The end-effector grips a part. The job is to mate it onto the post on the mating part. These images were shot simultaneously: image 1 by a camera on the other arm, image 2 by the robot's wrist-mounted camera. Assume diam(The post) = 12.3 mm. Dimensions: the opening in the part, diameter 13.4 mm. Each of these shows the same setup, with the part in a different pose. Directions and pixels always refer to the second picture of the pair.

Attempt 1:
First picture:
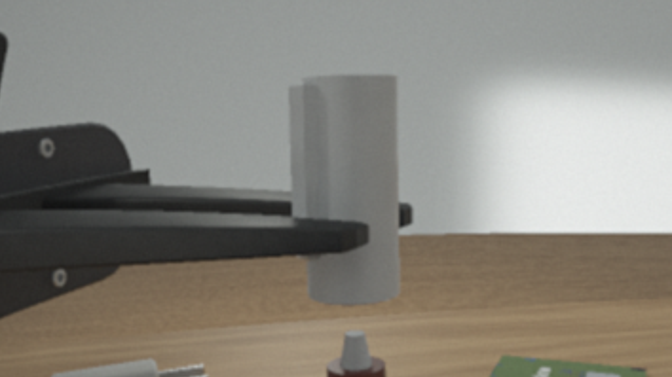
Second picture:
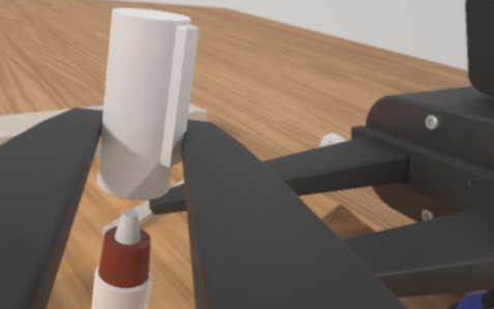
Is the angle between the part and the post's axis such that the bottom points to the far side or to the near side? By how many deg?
0 degrees
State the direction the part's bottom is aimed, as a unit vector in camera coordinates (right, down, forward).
[-0.11, 0.97, 0.23]
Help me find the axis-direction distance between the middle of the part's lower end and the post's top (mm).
7.4

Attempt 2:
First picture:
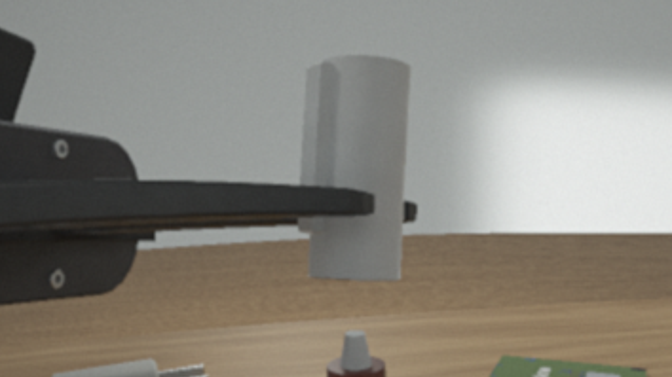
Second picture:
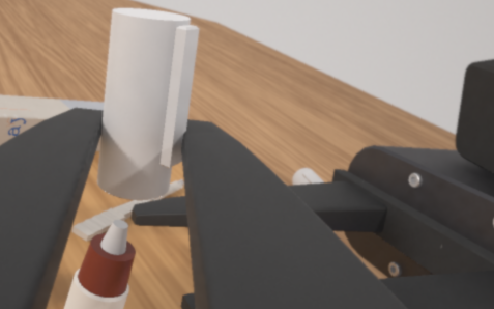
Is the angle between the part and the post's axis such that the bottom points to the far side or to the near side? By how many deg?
1 degree to the far side
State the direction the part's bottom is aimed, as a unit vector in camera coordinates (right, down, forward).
[-0.11, 0.97, 0.23]
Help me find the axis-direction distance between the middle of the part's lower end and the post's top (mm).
10.4

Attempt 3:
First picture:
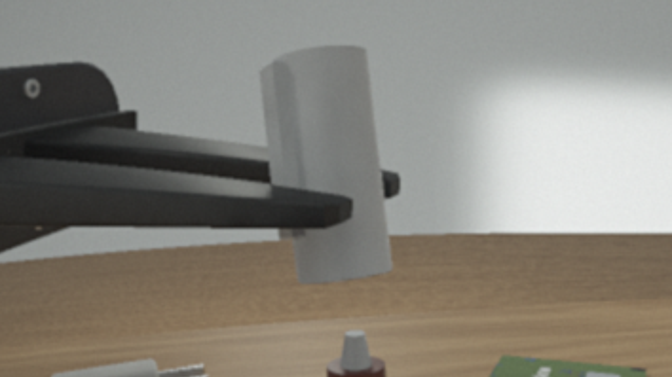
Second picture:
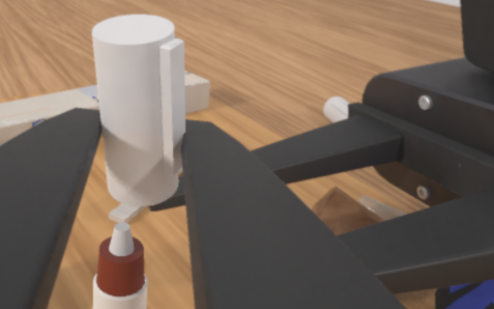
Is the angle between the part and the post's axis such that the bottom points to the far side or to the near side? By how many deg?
8 degrees to the far side
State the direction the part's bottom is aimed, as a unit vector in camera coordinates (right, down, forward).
[0.04, 0.89, 0.45]
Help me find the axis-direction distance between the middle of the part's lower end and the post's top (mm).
11.8

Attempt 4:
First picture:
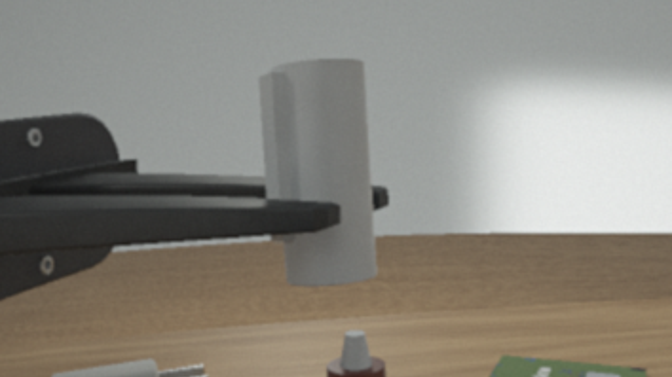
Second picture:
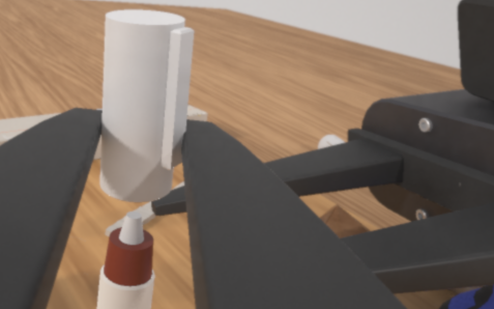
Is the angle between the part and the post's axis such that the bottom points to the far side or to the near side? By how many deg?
4 degrees to the far side
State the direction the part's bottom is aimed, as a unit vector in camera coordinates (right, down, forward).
[-0.06, 0.95, 0.29]
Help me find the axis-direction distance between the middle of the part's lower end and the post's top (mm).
10.1

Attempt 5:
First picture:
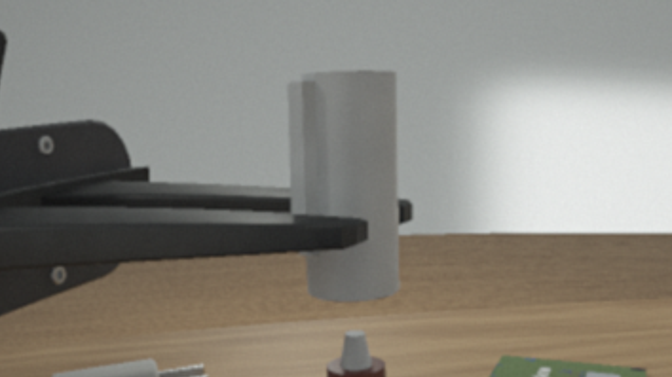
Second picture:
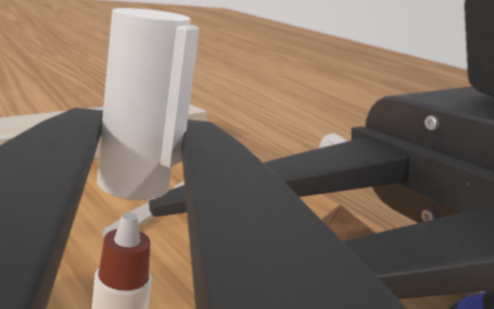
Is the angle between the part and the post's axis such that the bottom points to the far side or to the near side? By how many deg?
0 degrees
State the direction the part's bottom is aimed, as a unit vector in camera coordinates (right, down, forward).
[-0.11, 0.97, 0.23]
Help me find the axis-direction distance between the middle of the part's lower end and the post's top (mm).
8.1
